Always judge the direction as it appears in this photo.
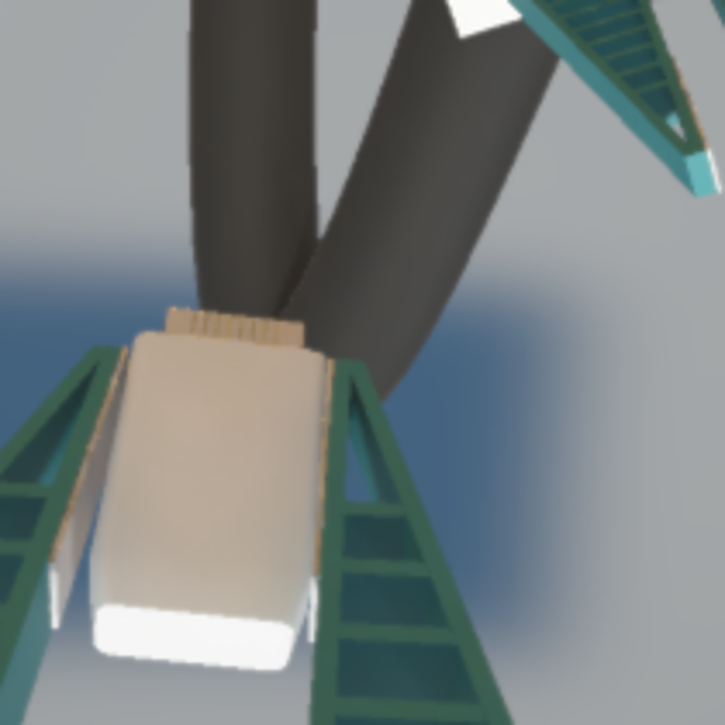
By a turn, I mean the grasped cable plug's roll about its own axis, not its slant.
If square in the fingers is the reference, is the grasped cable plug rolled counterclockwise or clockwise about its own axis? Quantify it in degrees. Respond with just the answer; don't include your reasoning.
clockwise, 6 deg
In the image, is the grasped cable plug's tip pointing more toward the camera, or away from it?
away
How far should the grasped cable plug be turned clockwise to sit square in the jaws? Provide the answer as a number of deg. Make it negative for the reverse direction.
-6
